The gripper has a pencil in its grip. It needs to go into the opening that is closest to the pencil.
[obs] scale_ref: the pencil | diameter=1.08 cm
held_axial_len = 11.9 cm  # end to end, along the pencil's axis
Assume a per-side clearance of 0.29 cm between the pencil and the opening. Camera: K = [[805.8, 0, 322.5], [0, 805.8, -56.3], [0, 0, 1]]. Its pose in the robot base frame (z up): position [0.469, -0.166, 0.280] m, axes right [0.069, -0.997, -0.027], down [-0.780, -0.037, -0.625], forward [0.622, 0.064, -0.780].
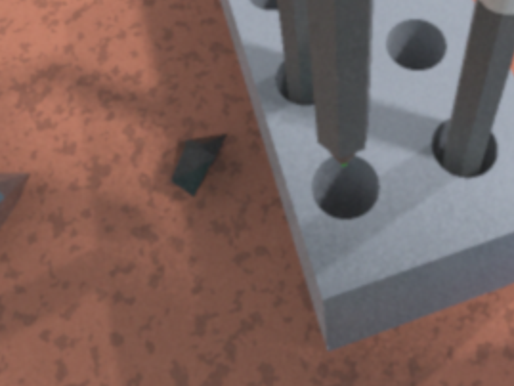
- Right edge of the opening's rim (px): (379, 185)
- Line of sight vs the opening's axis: 22°
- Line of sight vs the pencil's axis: 23°
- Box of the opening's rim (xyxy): [311, 154, 379, 219]

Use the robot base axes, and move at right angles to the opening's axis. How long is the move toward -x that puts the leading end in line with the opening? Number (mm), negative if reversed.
-7.7
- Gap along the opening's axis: 30.8 mm

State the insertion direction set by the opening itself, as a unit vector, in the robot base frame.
[0.00, 0.00, -1.00]

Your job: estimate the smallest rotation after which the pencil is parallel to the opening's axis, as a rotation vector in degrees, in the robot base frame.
[0, 0, 0]
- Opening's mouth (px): (345, 186)

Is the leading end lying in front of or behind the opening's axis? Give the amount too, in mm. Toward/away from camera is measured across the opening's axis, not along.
7.7 mm in front

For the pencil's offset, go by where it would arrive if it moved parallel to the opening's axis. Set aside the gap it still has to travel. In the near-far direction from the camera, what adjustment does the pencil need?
Move it farther from the camera.
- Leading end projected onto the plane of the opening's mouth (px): (344, 217)

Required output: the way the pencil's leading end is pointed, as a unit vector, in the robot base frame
[0.00, 0.00, -1.00]
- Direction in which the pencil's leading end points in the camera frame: [0.03, 0.62, 0.78]
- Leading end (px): (343, 164)
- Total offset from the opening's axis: 7.7 mm
